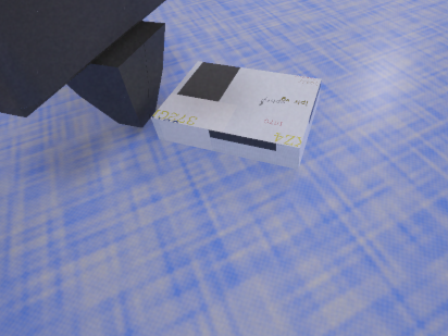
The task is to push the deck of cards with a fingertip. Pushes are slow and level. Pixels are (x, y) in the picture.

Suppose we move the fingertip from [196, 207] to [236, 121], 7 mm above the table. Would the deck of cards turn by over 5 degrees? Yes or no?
No
